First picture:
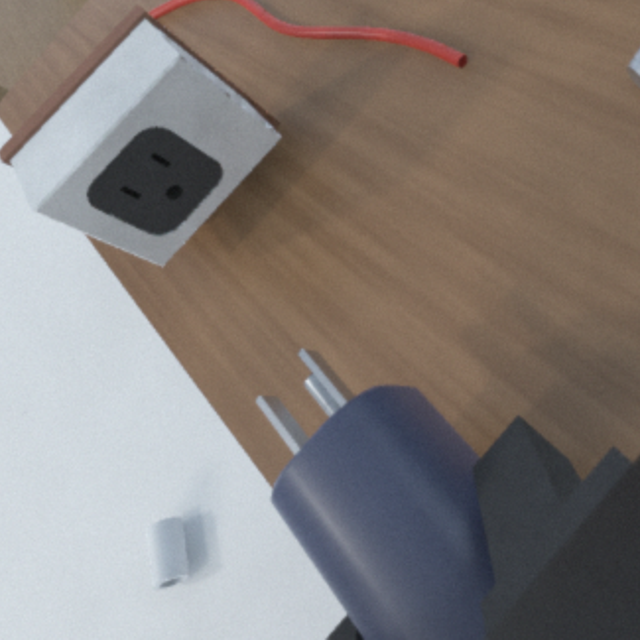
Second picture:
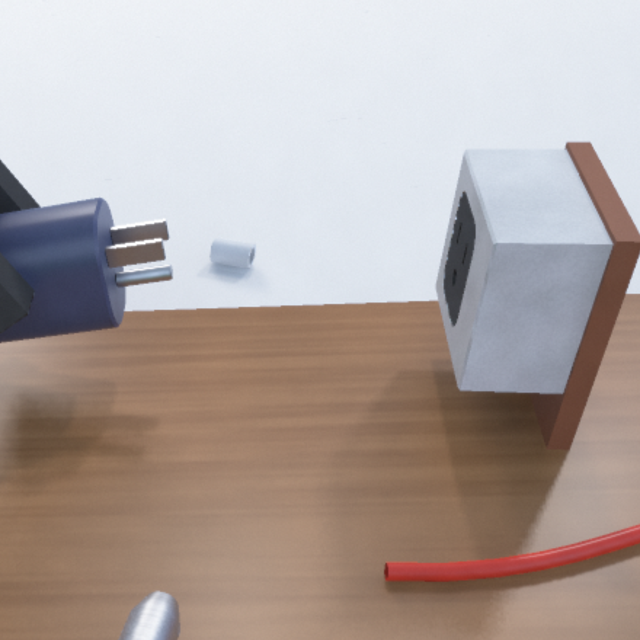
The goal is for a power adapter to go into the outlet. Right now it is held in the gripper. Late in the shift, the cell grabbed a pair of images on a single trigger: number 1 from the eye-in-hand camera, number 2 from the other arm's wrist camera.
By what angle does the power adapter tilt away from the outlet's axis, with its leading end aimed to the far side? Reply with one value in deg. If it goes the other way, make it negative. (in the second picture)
-5
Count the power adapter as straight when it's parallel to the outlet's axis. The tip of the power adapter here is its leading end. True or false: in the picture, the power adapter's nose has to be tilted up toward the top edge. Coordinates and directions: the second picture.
False
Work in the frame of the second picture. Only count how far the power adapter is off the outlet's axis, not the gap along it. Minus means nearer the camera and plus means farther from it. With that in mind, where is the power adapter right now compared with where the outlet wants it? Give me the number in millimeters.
-2 mm
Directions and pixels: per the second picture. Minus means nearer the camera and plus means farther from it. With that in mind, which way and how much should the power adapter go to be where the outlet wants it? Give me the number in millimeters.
+2 mm
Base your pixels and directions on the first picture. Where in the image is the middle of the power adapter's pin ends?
(298, 375)
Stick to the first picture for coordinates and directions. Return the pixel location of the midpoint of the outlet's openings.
(159, 184)
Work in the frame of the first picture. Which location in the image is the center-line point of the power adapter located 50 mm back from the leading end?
(459, 577)
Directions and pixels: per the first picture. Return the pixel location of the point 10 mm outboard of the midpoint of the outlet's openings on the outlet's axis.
(171, 201)
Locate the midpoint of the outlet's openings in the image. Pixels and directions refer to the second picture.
(458, 259)
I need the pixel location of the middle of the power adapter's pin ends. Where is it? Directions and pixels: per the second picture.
(168, 254)
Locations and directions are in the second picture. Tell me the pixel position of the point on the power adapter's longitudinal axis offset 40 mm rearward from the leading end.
(43, 273)
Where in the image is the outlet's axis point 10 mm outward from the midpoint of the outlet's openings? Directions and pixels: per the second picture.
(423, 259)
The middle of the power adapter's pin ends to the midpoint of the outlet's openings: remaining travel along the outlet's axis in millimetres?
85 mm
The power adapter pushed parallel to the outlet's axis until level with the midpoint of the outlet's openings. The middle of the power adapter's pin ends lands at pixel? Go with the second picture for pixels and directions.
(460, 258)
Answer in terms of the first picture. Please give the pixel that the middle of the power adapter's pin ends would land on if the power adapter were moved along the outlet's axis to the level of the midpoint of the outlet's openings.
(160, 177)
